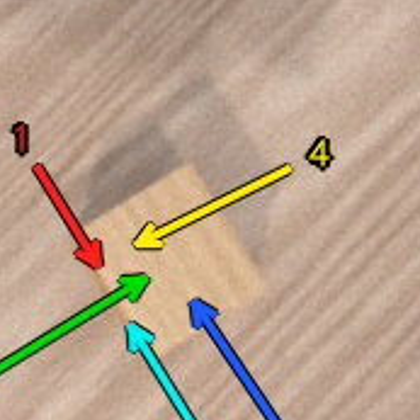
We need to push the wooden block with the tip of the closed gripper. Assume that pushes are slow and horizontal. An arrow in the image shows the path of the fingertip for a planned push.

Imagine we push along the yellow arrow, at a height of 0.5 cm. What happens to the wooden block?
It slides, and turns counterclockwise by about 35° (seen from above).
